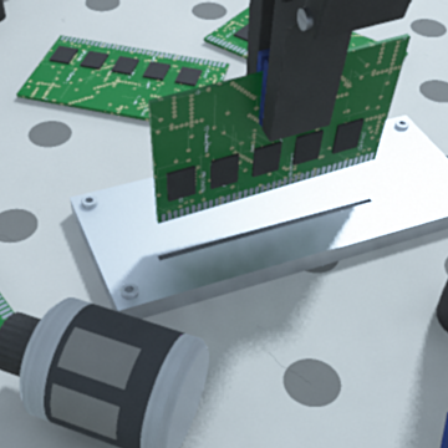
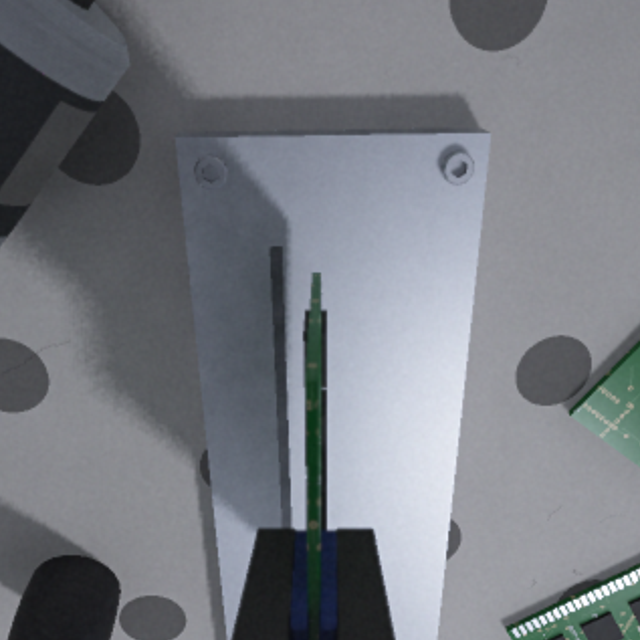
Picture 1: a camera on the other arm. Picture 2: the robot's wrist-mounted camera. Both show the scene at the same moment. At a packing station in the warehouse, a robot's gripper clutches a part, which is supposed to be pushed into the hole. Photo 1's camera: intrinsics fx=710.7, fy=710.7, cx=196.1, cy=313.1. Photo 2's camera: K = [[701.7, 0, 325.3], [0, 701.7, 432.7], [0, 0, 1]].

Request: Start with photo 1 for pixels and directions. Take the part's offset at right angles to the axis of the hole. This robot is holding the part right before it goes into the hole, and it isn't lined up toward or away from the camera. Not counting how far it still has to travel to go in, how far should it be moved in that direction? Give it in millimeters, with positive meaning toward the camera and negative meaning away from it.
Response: +6.6 mm

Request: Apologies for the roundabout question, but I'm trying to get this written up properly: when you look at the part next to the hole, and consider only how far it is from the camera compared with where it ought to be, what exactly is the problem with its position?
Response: It's too far from the camera

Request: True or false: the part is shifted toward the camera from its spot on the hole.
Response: False

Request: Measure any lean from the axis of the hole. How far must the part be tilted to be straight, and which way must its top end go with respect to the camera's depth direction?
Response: 6 degrees, top end away from the camera

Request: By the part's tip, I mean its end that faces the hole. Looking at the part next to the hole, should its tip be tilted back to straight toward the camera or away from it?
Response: Its tip should be tilted back toward the camera.

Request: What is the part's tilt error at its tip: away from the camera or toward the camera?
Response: The tip is off by 6° away from the camera.

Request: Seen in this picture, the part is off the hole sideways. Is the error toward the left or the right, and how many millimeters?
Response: Toward the left, 1.7 mm

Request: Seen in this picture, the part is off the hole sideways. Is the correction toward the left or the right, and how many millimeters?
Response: Toward the right, 1.7 mm
